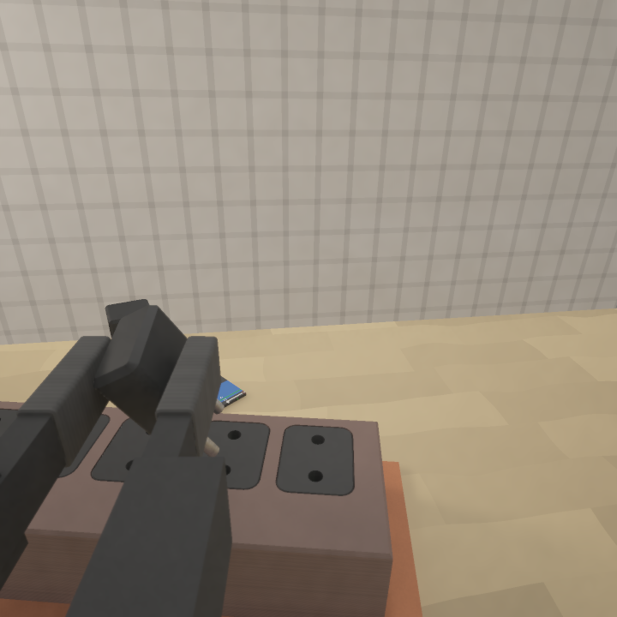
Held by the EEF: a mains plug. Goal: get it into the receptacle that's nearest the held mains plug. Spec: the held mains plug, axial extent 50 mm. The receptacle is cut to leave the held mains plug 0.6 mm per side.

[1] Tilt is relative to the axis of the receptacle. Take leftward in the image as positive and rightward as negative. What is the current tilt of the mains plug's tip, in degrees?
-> -30°
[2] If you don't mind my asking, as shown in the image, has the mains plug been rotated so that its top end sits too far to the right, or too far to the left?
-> Its top end sits 30° too far to the left.
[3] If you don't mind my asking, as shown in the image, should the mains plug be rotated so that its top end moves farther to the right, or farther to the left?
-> Its top end should move 30° farther to the right.
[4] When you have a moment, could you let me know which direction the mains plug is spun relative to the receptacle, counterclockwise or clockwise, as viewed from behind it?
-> Counterclockwise
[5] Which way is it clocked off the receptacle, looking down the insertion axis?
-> Counterclockwise
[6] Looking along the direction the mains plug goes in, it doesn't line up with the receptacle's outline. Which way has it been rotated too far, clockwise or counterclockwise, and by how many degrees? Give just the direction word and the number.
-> counterclockwise 5
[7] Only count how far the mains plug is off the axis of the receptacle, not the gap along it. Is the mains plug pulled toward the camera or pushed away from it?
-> pulled
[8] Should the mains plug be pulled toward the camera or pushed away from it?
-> pushed
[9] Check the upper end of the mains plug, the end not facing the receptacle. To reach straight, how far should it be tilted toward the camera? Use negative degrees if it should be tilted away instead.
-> -5°
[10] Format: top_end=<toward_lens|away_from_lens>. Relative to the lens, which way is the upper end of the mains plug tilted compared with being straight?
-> top_end=toward_lens
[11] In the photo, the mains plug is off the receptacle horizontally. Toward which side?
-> The left side
